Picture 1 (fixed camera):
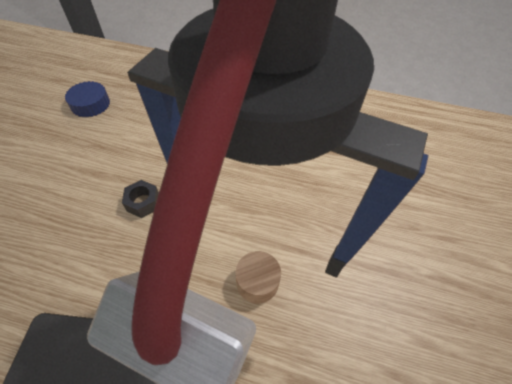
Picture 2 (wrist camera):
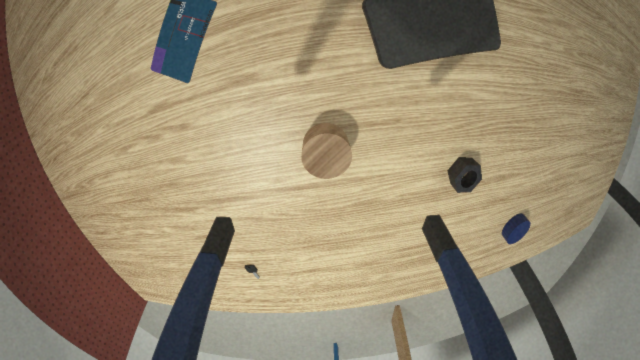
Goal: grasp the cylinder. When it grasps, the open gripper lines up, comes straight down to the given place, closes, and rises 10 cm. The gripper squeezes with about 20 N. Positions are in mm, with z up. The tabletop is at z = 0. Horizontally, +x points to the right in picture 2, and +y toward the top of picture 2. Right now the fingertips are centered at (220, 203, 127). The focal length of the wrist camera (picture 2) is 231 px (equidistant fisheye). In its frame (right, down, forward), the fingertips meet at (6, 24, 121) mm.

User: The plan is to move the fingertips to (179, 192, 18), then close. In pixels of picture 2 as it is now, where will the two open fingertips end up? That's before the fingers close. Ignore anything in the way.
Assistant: (229, 153) and (338, 152)

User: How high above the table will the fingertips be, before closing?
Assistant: 18 mm

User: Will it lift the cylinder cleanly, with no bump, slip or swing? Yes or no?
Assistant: No
